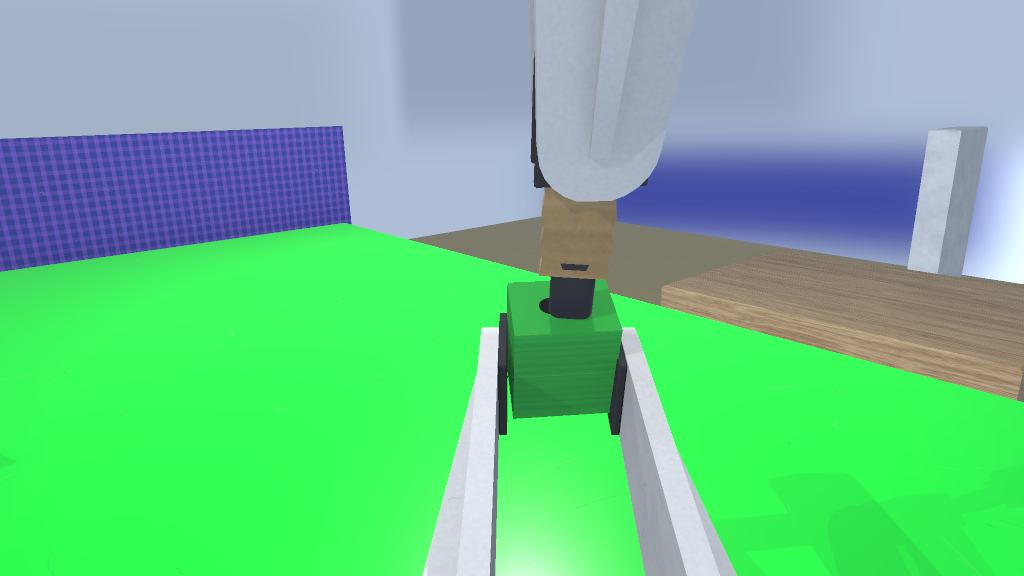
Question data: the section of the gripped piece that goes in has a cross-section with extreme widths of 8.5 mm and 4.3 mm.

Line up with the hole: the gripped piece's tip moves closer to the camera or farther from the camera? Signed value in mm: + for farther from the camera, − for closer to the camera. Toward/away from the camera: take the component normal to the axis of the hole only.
2.1

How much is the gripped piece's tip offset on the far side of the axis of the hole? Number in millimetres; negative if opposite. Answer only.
-2.1

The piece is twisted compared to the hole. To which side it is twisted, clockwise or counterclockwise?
Clockwise

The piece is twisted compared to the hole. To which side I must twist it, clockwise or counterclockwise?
Counterclockwise

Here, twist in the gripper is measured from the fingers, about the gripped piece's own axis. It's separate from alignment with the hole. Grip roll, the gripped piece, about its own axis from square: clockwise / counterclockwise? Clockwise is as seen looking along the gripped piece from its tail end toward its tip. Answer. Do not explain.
clockwise
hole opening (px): [562, 305]
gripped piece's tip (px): [570, 312]
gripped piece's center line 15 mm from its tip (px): [575, 249]
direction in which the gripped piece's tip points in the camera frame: [-0.01, 0.79, 0.61]
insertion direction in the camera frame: [-0.01, 0.79, 0.61]

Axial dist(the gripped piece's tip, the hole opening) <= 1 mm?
yes
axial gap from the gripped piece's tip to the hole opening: 0.2 mm
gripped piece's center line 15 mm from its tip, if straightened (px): [575, 249]
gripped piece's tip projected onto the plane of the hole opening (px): [569, 312]
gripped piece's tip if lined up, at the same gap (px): [562, 304]
